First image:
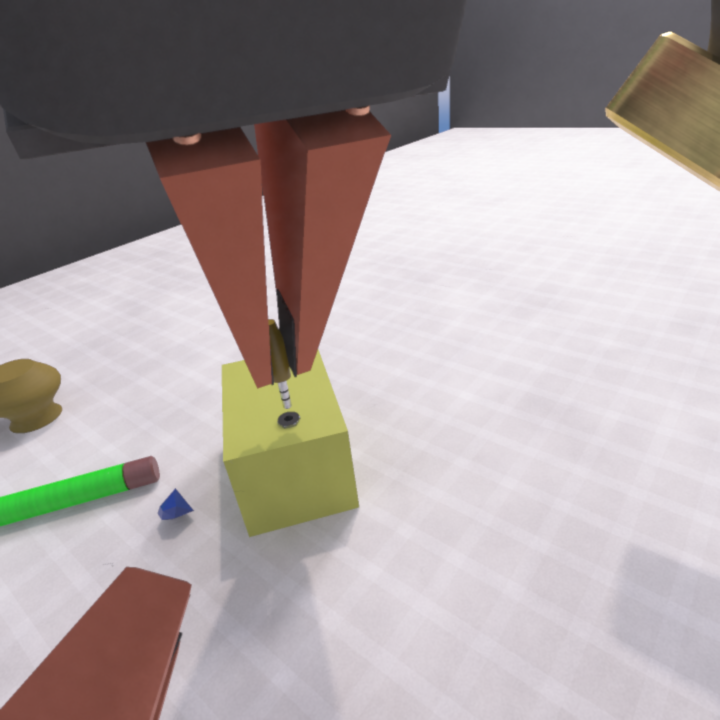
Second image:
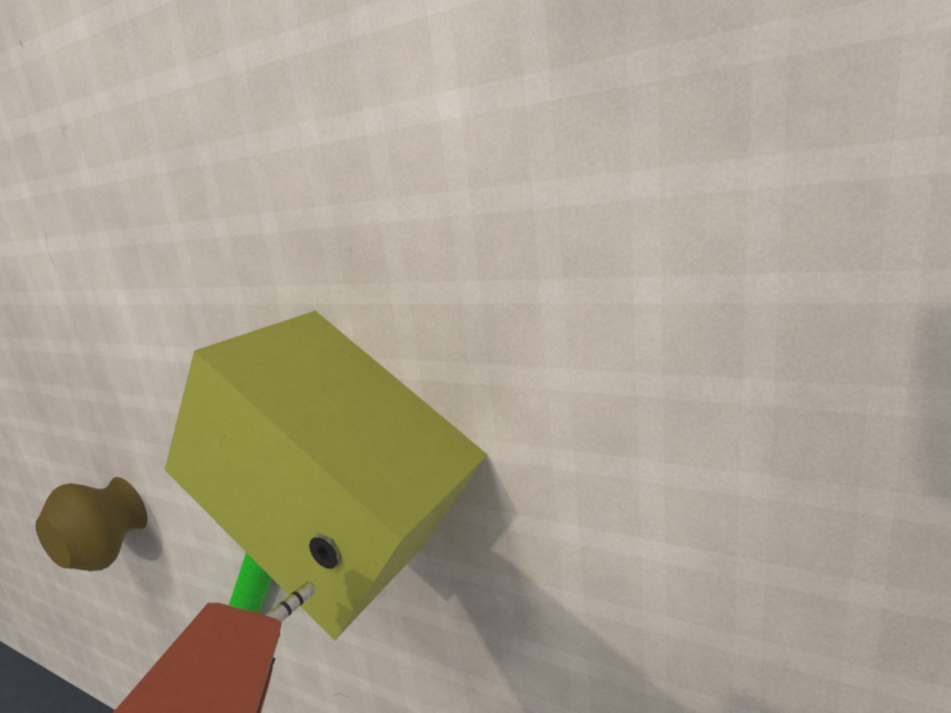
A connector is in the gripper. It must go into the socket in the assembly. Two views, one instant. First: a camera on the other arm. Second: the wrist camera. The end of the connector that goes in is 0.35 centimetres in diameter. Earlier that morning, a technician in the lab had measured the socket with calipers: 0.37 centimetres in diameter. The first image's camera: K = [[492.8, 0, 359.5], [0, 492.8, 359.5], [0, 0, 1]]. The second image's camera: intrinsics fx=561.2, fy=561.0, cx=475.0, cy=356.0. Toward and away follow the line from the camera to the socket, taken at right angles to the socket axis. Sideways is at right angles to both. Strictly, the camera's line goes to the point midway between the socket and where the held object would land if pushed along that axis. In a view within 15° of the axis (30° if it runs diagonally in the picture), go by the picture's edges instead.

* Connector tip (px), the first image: (287, 407)
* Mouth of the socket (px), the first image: (288, 418)
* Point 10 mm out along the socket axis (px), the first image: (284, 398)
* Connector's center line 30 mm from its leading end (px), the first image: (271, 339)
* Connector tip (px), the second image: (311, 586)
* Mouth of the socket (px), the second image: (323, 552)
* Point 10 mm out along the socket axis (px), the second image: (293, 578)
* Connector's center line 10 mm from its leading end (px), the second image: (278, 614)
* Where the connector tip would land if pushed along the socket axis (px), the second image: (336, 563)
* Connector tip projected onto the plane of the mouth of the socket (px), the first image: (291, 424)

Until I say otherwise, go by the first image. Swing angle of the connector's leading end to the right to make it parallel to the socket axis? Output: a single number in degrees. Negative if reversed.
0

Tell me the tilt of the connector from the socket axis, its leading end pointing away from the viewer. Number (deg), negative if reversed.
-2

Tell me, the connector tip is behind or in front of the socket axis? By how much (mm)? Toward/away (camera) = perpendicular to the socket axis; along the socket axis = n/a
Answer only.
In front, 4 mm

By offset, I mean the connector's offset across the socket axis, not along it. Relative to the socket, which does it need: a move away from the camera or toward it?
away

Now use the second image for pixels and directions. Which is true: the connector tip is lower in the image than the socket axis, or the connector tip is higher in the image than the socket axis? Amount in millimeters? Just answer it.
Lower, 4 mm
